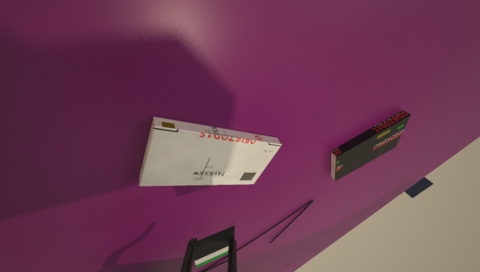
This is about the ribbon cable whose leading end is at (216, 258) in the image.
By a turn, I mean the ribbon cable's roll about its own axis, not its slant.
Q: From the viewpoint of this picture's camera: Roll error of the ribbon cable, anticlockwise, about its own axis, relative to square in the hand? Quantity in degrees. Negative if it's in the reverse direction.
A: 22
